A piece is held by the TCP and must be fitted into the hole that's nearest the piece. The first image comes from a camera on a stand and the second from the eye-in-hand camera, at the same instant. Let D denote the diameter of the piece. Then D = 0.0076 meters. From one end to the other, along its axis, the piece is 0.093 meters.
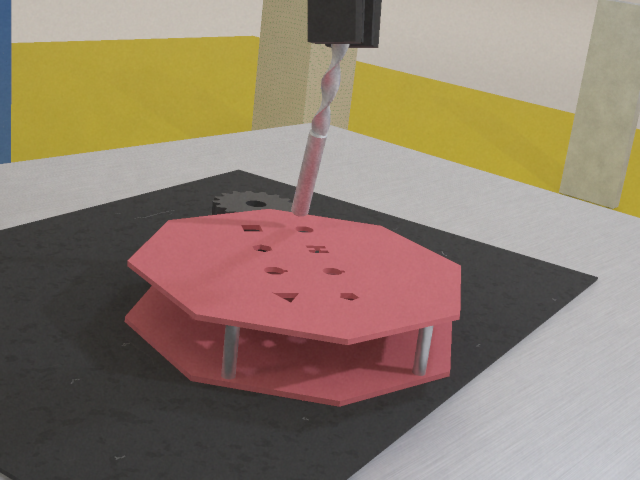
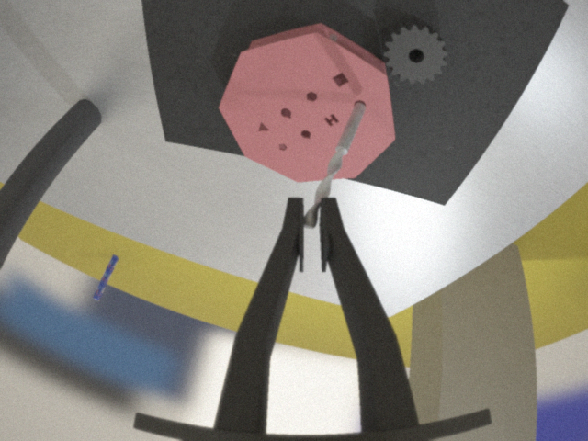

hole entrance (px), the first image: (304, 229)
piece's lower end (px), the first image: (299, 212)
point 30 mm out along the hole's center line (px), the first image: (311, 163)
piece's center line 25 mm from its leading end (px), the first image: (310, 165)
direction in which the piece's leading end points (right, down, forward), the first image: [-0.20, 0.78, 0.60]
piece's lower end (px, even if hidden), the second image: (360, 106)
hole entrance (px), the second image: (359, 105)
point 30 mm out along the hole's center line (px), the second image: (359, 129)
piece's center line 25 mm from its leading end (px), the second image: (349, 131)
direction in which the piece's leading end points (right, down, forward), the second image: [0.40, -0.85, 0.34]
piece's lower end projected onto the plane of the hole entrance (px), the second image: (360, 101)
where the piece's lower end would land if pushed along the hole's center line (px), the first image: (297, 227)

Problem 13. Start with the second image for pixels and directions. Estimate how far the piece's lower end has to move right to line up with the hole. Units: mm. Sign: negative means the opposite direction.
-0.5

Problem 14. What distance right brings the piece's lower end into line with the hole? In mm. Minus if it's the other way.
-0.5

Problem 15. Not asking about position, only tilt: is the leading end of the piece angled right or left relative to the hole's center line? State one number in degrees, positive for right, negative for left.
15

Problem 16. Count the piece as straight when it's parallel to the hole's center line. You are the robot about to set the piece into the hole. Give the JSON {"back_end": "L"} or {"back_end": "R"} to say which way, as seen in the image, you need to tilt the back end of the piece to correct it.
{"back_end": "R"}

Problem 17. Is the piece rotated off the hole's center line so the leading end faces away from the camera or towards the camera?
towards

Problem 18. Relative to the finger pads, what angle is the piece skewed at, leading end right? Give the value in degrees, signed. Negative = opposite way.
23

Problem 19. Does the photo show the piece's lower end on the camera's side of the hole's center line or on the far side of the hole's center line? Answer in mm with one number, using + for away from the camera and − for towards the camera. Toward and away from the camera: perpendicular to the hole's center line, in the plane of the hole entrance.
-3.3
